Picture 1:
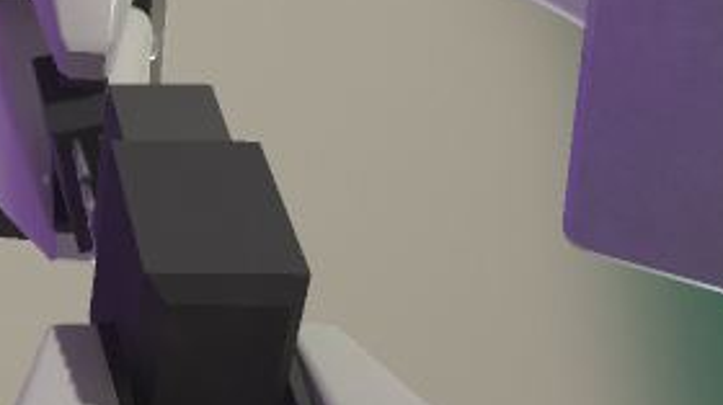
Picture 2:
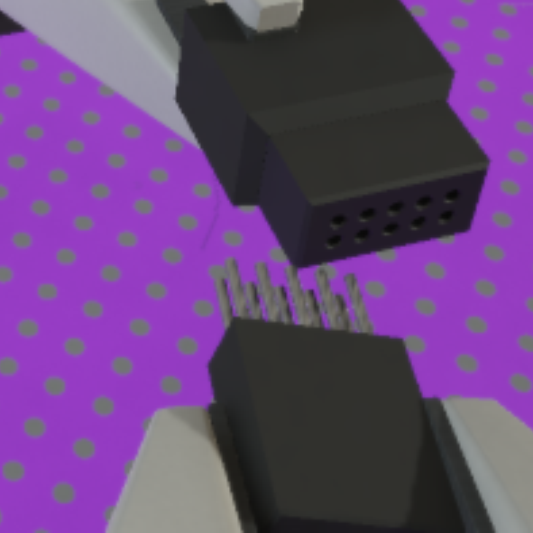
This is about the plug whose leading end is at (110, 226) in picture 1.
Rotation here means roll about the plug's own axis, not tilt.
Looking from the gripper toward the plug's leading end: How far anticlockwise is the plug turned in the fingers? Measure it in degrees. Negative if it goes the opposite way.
-14
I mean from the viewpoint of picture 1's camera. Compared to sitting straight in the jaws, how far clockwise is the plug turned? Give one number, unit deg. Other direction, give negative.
-14
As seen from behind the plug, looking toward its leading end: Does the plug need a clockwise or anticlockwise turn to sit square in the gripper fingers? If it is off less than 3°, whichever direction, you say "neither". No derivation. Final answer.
Anticlockwise
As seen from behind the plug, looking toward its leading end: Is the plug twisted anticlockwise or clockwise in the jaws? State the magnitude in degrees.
Clockwise, 14°
